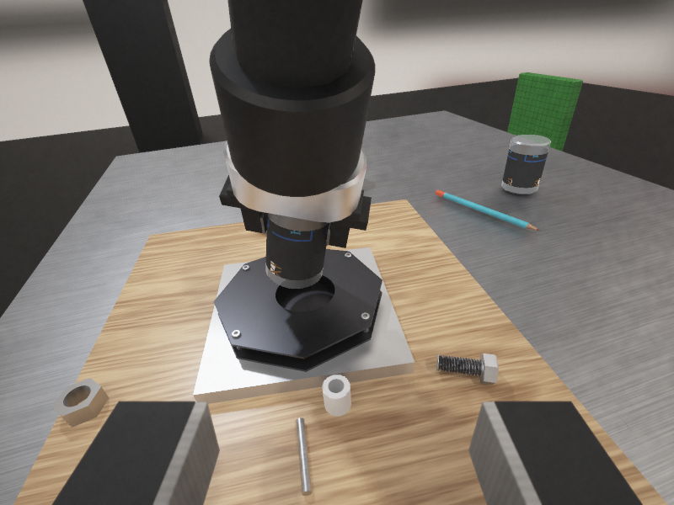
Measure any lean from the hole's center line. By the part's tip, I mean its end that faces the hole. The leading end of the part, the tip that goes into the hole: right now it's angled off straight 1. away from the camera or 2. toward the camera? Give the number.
1

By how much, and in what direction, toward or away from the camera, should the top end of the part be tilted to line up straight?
4° away from the camera

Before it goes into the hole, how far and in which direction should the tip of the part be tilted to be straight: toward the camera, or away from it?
4° toward the camera

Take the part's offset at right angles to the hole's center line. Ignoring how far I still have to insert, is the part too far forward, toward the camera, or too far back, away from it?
It's too far back.

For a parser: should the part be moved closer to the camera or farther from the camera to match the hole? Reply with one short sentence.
It should be moved closer to the camera.

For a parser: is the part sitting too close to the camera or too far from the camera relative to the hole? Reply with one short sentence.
It is too far from the camera.

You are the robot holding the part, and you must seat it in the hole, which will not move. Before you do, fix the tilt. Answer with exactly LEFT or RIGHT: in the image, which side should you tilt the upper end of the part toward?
LEFT

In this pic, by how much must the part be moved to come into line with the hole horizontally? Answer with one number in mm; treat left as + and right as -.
-6.8 mm
